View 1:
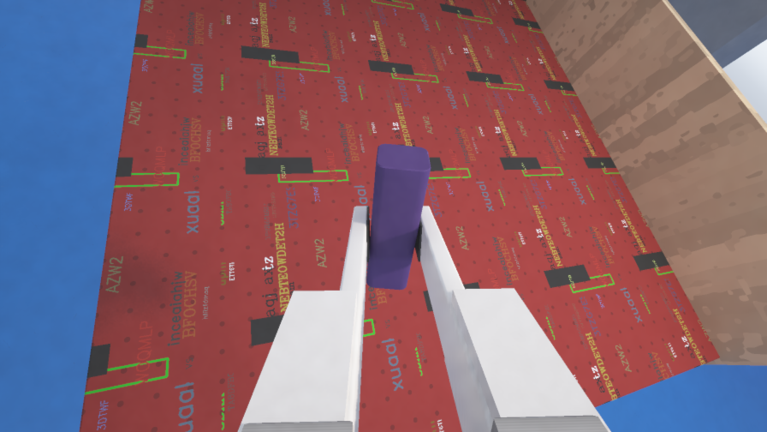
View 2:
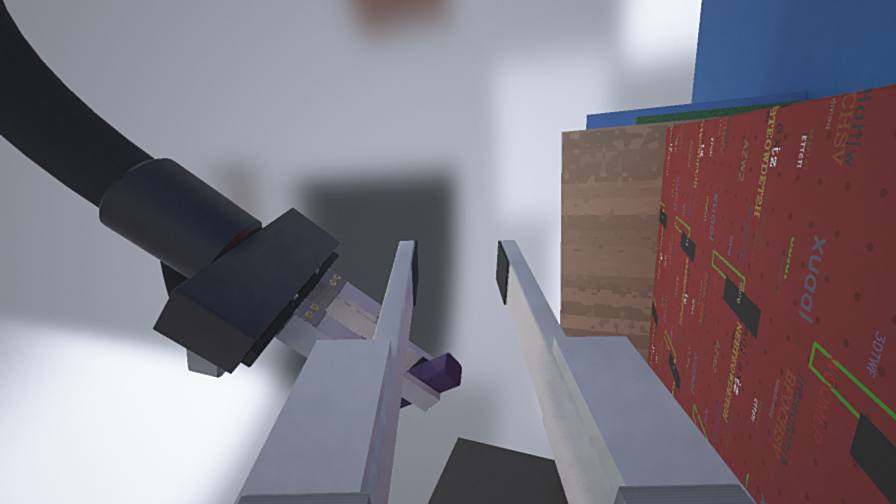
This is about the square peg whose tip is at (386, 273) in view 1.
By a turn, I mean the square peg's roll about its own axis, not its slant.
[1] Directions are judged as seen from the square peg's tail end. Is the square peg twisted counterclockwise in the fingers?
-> No
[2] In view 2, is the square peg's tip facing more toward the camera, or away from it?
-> Toward
